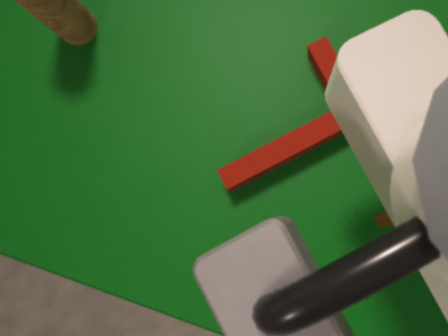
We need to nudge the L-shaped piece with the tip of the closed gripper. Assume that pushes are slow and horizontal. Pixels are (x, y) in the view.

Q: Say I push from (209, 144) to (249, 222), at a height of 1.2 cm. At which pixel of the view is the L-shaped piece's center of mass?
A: (306, 123)

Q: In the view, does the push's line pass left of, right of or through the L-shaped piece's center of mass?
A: Left of it

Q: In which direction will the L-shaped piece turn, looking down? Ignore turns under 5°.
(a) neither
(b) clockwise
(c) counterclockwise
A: c
